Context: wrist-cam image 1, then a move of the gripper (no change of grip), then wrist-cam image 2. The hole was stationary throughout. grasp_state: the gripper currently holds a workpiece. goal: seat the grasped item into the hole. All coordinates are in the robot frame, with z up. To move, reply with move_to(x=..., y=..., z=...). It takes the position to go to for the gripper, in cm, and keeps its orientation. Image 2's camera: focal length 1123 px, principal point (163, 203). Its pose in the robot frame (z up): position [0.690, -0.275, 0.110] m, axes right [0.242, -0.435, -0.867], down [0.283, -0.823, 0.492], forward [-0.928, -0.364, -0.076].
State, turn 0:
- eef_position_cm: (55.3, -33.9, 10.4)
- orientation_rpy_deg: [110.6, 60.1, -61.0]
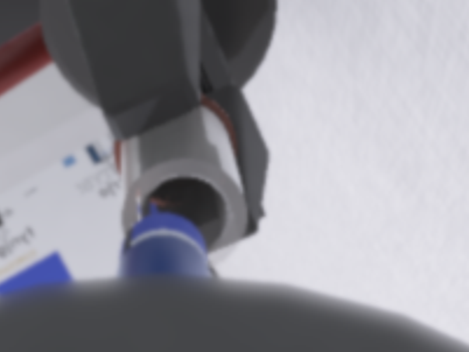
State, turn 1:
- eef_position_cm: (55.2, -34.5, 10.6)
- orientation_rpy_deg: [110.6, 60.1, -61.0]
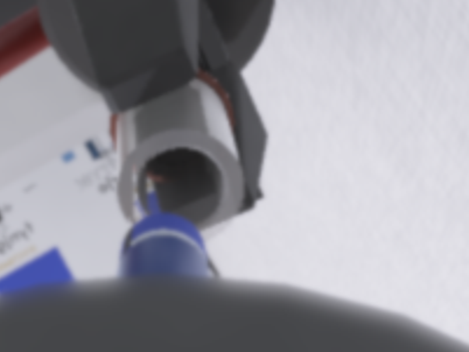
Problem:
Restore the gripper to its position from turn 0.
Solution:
move_to(x=55.3, y=-33.9, z=10.4)
